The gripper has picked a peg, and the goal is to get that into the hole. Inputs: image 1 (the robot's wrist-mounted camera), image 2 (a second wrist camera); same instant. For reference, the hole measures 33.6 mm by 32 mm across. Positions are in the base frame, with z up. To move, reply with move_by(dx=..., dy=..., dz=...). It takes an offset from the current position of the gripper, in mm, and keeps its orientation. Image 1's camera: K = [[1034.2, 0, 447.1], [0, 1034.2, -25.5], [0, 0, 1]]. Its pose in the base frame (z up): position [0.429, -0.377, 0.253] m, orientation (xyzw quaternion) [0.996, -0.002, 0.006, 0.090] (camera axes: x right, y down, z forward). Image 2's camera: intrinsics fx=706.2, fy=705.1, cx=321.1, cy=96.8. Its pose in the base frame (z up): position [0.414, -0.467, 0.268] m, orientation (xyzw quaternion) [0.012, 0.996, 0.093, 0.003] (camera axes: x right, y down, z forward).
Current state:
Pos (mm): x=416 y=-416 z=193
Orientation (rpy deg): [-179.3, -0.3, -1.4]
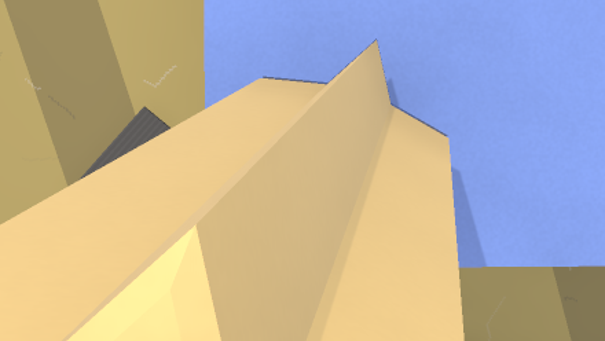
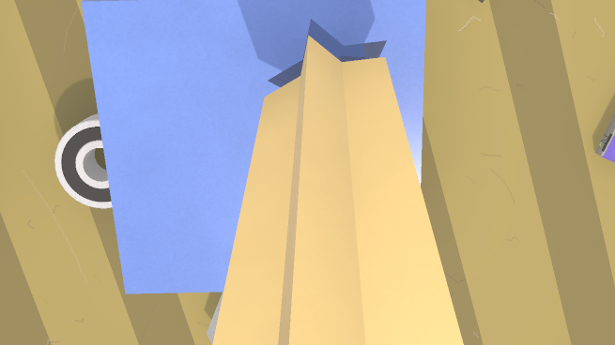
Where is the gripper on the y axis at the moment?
-416 mm
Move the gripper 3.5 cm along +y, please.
move_by(dx=0, dy=35, dz=0)
